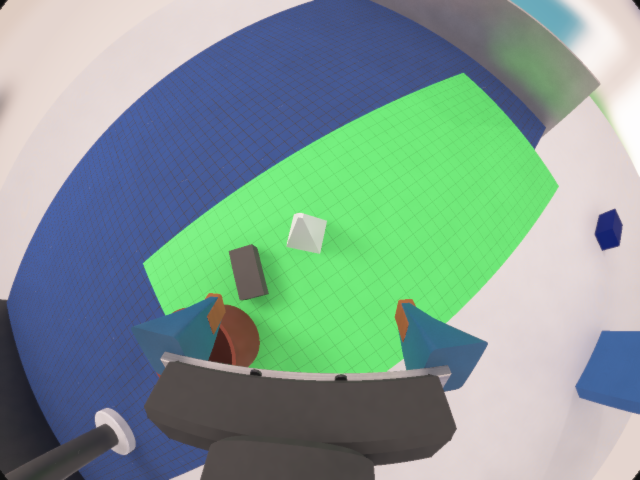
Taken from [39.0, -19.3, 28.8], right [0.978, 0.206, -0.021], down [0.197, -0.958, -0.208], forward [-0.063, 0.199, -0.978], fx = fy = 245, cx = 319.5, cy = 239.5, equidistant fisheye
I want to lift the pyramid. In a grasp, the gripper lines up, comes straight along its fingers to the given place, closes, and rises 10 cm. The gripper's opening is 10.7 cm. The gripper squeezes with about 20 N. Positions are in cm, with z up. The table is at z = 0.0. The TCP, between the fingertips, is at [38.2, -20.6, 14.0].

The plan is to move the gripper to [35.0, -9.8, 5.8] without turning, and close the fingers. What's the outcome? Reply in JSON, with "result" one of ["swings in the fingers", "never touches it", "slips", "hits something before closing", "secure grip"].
{"result": "never touches it"}

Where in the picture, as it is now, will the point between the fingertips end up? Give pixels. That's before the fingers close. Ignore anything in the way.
[305, 189]

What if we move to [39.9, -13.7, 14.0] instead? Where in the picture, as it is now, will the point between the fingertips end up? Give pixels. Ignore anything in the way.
[357, 205]

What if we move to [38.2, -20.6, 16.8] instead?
[304, 312]
